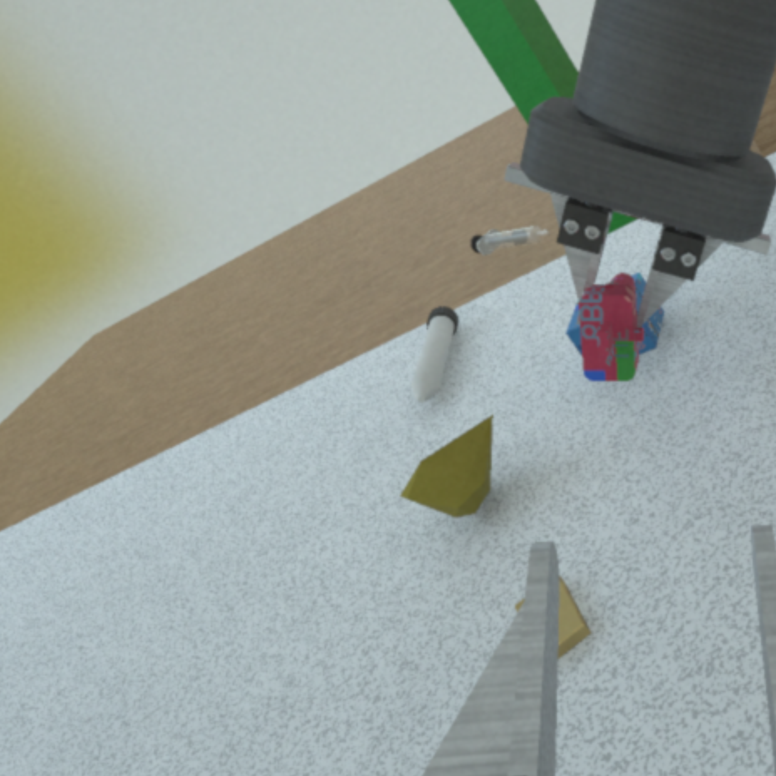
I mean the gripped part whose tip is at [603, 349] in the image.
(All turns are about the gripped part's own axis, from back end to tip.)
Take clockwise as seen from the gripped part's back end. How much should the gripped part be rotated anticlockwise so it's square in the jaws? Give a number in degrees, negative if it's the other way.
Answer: 17
